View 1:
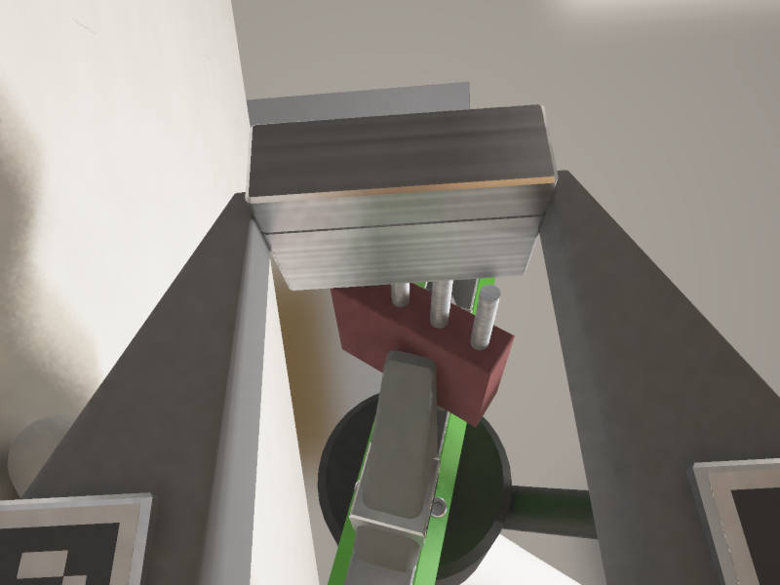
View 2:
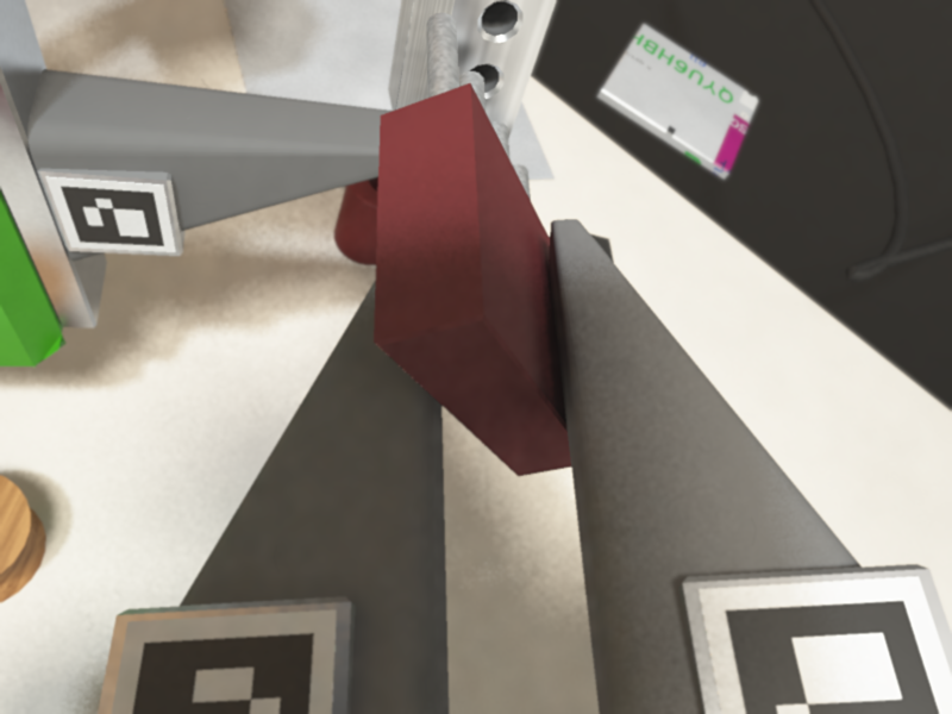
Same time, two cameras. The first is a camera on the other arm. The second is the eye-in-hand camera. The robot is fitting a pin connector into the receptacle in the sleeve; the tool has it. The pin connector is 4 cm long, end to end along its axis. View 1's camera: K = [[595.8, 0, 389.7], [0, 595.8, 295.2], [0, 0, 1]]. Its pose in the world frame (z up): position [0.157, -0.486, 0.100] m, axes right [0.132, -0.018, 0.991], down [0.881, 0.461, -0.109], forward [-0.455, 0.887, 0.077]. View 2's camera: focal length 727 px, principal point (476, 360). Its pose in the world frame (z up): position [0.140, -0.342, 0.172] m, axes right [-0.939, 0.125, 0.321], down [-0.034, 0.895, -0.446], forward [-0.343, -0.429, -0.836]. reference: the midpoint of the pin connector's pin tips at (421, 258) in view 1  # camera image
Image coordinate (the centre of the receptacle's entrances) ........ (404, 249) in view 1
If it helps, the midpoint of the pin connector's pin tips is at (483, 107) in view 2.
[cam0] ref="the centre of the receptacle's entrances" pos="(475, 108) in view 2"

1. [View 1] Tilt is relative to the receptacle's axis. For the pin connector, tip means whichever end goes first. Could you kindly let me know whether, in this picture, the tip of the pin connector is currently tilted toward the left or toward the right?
The tip is tilted toward the right.
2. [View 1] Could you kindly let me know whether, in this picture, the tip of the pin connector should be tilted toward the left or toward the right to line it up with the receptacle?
The tip should be tilted toward the left.
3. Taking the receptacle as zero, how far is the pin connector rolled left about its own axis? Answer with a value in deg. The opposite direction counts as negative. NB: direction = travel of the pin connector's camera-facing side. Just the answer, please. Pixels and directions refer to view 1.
35
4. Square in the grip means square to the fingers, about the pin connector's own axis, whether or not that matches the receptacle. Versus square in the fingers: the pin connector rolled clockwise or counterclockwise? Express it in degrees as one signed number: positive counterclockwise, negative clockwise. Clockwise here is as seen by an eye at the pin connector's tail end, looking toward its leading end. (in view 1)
19
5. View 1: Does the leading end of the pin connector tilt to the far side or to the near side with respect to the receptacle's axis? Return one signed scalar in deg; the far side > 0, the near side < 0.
9
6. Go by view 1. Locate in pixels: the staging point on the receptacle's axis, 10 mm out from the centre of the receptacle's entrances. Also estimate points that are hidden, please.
(406, 278)
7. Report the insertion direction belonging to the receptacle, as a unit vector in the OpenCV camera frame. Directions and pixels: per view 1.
[-0.05, -0.41, -0.91]
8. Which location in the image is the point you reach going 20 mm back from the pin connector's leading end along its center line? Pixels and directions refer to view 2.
(492, 241)
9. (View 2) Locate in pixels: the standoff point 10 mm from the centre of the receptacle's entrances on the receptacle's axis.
(492, 167)
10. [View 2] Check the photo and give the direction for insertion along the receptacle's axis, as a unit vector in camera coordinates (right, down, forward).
[-0.19, -0.86, 0.48]
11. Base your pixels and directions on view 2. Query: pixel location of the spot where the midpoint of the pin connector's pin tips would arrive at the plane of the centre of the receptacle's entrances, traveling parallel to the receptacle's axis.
(478, 91)
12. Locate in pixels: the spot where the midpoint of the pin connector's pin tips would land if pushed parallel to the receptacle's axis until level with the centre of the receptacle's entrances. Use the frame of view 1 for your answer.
(421, 250)
